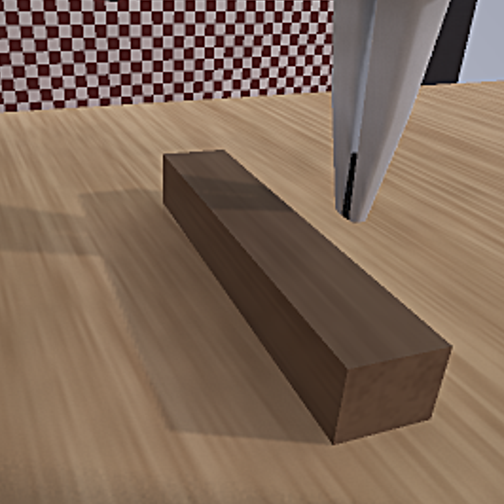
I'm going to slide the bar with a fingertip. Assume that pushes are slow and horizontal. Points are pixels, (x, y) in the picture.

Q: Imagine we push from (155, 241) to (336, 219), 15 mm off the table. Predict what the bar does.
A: It slides, and turns clockwise by about 40° (seen from above).
